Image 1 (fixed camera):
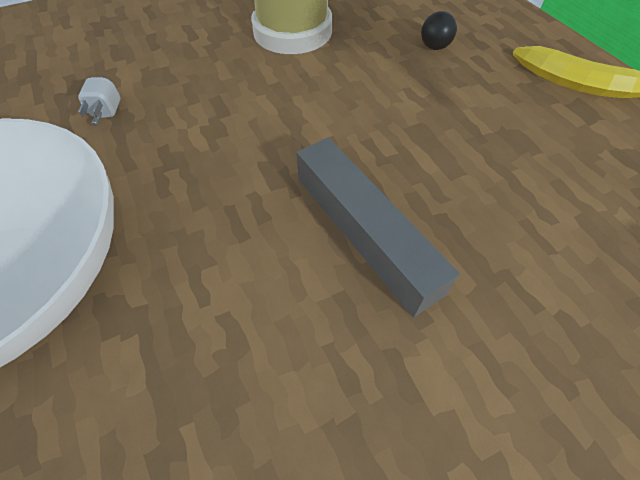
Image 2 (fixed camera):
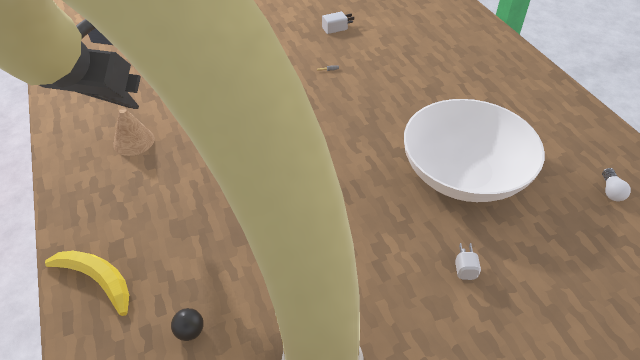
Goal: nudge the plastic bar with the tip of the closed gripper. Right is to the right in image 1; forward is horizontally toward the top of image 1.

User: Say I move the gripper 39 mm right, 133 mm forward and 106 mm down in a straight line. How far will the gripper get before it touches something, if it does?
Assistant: All the way
